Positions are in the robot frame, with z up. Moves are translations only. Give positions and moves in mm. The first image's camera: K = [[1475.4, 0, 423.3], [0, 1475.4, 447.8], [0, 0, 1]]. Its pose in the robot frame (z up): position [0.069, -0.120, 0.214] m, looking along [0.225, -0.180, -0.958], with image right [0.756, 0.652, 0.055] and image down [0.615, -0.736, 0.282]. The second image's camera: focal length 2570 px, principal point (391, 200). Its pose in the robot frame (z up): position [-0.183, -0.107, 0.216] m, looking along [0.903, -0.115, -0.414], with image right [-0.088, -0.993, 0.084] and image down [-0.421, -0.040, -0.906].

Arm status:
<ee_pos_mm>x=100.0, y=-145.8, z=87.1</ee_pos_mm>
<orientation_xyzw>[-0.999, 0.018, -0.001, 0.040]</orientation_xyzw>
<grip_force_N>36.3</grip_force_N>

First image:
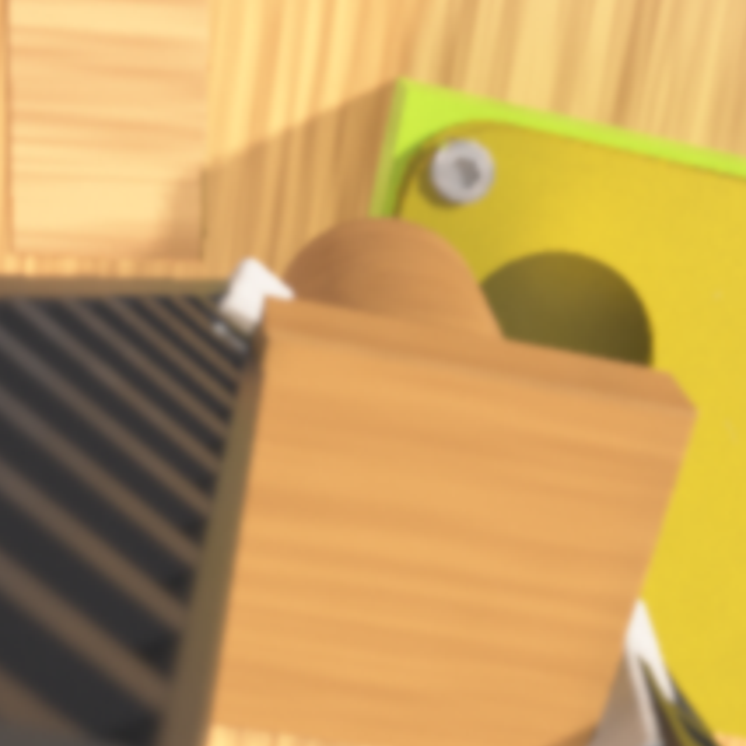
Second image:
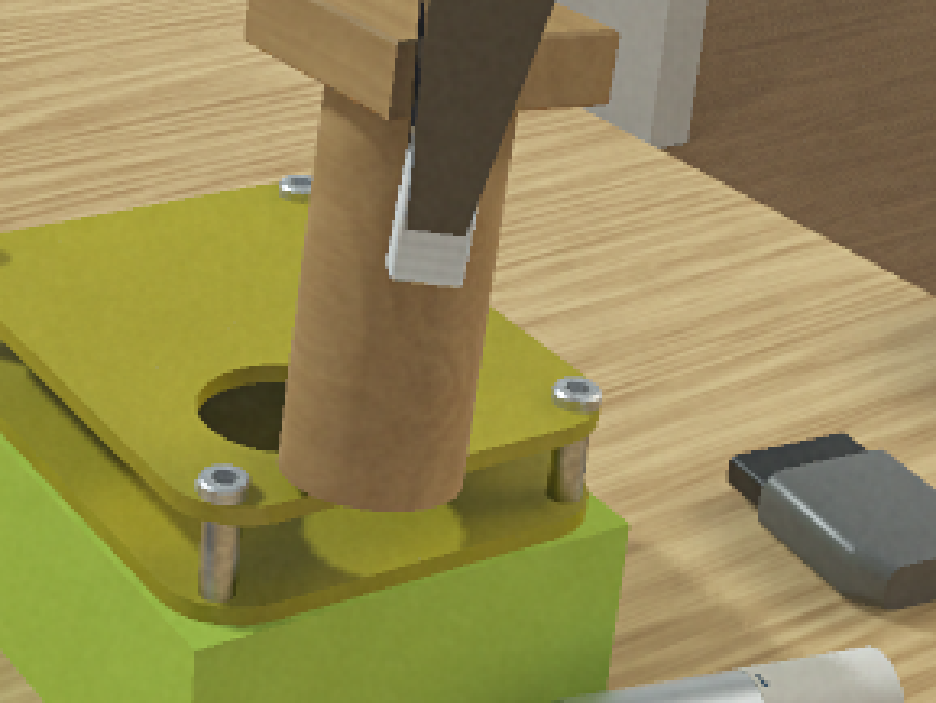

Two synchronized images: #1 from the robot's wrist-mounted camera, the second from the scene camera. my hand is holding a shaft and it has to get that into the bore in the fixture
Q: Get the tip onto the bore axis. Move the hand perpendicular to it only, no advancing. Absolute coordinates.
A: x=118.0, y=-136.2, z=87.1
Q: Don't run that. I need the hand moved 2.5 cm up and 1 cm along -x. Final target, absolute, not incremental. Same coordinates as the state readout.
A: x=90.0, y=-145.8, z=112.1
